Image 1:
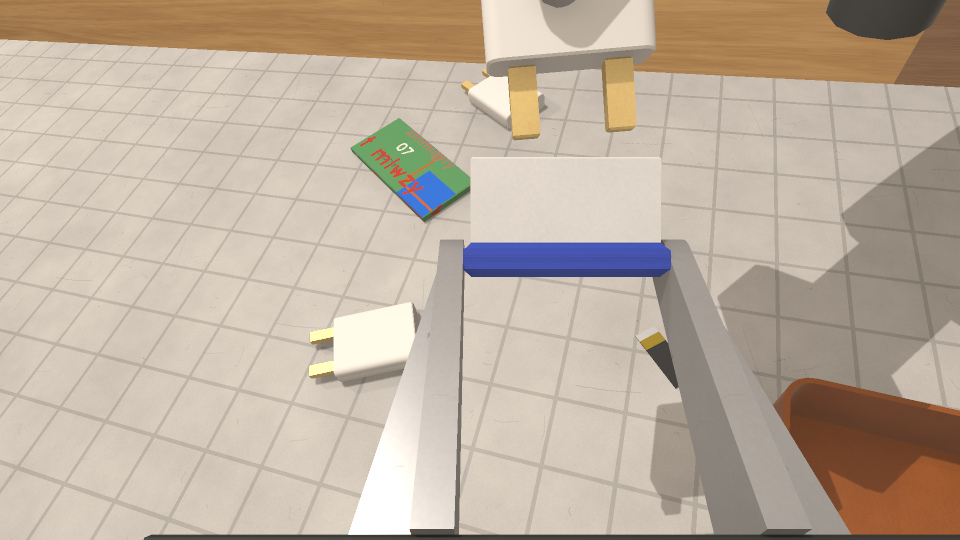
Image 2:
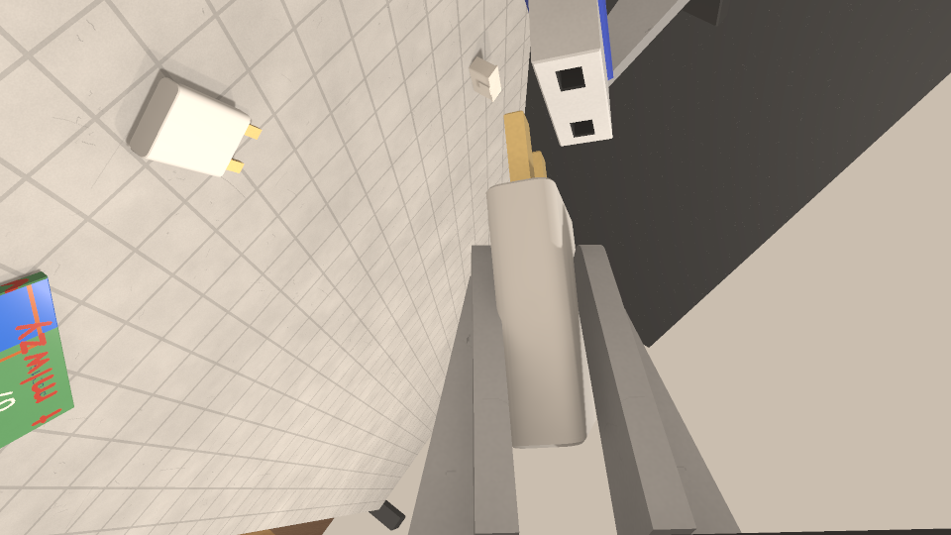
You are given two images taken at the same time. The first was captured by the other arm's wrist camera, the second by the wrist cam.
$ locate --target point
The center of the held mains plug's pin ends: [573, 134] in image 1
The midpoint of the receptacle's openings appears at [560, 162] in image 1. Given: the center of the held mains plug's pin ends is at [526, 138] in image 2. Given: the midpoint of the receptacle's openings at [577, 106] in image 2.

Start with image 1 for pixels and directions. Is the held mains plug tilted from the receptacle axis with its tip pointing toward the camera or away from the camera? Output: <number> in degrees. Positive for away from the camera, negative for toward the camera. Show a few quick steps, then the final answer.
Tip at [573, 134]
20 mm back along its center line: [567, 46]
If it were straight, that would be at [573, 47]
The difference has a component of 2.1 px toward the camera
At about 1.69 px/mm, that's 2.1 / 1.69 = 1.2 mm
Its back end leans asin(1.2 / 20) = 3° that way, so its tip points away from the camera
=> 3
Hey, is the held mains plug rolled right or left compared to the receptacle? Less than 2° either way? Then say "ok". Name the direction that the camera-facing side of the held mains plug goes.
ok
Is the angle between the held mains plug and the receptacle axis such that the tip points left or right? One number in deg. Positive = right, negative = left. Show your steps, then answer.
Tip at [573, 134]
20 mm back along its center line: [567, 46]
If it were straight, that would be at [573, 47]
The difference has a component of 6.1 px left
At about 4.4 px/mm, that's 6.1 / 4.4 = 1.4 mm
Its back end leans asin(1.4 / 20) = 4° that way, so its tip points right
=> 4
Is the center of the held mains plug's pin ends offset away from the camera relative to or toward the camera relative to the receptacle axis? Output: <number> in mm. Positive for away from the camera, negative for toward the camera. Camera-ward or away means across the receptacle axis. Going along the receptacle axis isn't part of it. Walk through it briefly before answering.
Image 1: tip at [573, 134], receptacle at [560, 162]
Image 2: tip at [526, 138], receptacle at [577, 106]
Let g be the gap along the axis, d the offset away from image 1's camera, and s the offset to the right in image 1
s ≈ 2.8 mm
In image 1 it looks 6.4 mm out along the axis: 0.98 g - 0.17 d = 6.4
In image 2 it looks -11.7 mm across the axis (right is positive): -1.0 d + 0.07 s = -11.7
Solving: g = 8.6 mm, d = 11.9 mm
=> 11.9
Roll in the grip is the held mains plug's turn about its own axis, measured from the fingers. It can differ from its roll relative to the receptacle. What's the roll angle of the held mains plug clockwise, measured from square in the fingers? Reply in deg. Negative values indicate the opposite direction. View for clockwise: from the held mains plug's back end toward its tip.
-18
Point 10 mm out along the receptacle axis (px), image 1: [560, 115]
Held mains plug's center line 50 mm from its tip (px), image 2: [550, 363]
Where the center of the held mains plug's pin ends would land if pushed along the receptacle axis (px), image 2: [524, 104]
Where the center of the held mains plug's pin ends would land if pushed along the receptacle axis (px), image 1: [573, 171]
